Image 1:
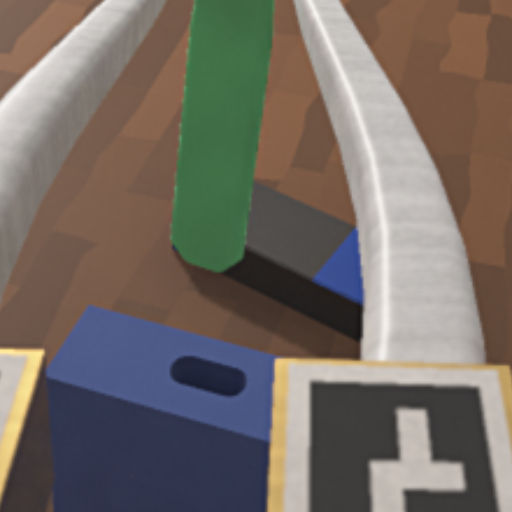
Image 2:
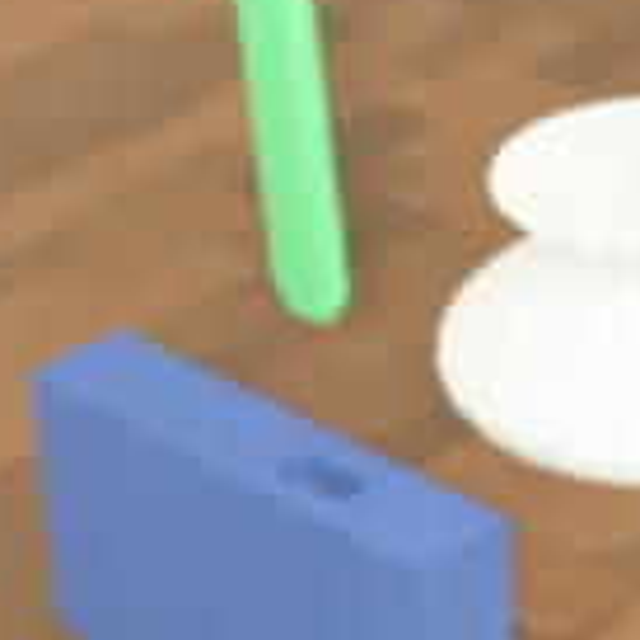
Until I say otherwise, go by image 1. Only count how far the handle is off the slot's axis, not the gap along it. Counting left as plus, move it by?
-1.0 mm
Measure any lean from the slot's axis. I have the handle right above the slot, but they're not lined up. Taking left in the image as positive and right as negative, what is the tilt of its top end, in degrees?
-4°
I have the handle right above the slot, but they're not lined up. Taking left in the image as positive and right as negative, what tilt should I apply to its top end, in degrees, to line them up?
4°
